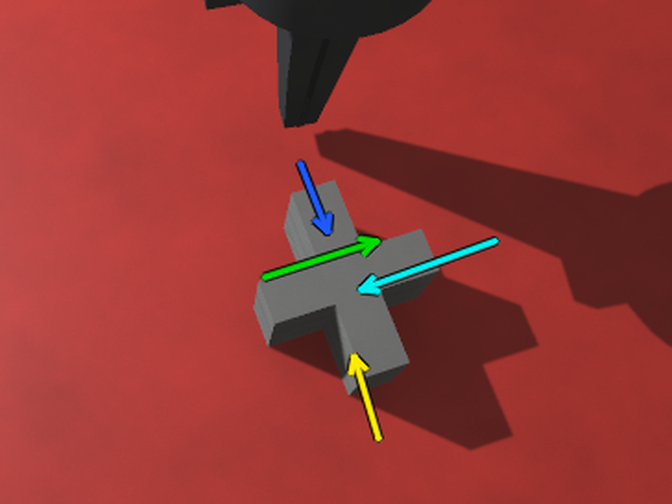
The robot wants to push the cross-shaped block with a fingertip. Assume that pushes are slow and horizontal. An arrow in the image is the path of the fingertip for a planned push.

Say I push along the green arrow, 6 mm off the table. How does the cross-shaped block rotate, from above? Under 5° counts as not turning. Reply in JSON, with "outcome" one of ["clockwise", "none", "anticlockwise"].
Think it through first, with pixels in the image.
The push goes from (264, 277) to (376, 241).
In the image, it goes mostly right.
The center of mass is at (341, 290). Projected to the push's height, it's at (337, 298).
The push's line passes above the center of mass.
Pushing right, above the center of mass, turns it clockwise.
Answer: {"outcome": "clockwise"}
